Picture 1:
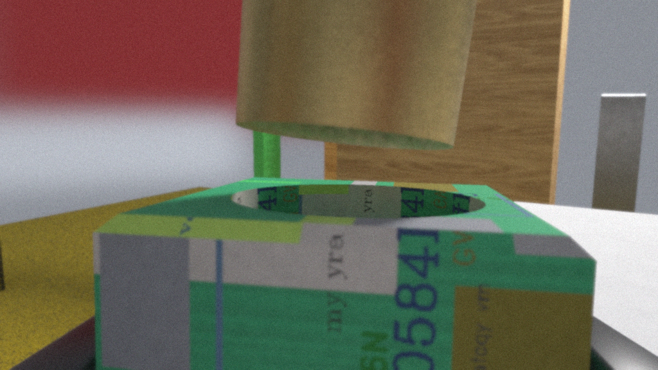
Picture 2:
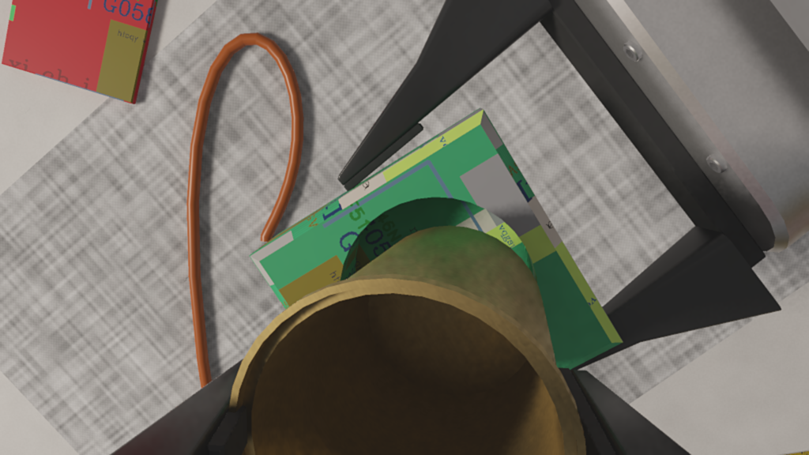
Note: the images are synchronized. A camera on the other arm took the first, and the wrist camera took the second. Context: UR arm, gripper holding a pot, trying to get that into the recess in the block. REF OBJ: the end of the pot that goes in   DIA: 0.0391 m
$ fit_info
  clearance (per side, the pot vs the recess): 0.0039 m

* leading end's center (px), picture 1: (343, 137)
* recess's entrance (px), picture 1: (356, 196)
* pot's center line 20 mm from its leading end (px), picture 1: (355, 27)
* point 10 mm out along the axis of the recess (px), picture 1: (357, 144)
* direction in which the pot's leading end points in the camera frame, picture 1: [-0.11, 0.99, 0.01]
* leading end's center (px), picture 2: (451, 313)
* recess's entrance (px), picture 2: (437, 294)
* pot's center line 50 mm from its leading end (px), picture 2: (404, 435)
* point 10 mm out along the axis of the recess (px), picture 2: (435, 309)
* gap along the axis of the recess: 11.2 mm
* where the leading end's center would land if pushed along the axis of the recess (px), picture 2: (452, 297)
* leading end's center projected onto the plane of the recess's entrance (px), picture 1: (342, 198)
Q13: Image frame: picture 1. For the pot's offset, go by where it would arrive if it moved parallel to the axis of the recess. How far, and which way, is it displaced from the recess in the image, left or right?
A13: 2.6 mm left
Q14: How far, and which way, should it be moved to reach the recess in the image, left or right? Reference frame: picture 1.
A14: 2.6 mm right
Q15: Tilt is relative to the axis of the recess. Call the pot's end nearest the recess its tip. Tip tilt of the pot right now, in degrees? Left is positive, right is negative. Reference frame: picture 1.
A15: +5°
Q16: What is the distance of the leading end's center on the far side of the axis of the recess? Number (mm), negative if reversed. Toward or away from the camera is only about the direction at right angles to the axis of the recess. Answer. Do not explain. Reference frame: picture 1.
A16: -2.5
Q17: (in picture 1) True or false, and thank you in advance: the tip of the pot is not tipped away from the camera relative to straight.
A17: True
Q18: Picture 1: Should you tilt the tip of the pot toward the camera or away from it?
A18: away
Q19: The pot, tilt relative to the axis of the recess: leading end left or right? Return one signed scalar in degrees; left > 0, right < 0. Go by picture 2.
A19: -7
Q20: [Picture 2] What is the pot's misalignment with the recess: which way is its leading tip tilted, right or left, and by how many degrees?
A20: Right, 7 degrees
